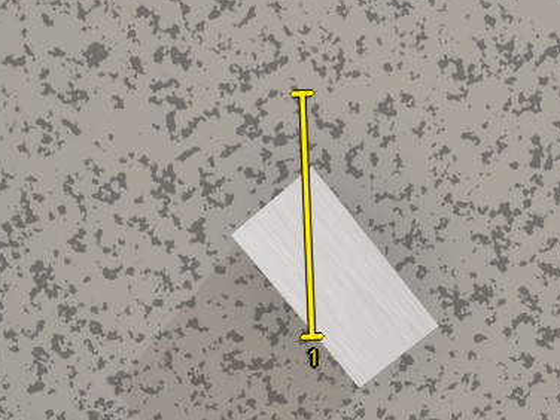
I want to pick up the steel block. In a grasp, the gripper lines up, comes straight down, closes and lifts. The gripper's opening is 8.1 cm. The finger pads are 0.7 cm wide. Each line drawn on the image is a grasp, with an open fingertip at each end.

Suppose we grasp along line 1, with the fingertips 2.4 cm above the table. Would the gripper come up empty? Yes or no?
Yes
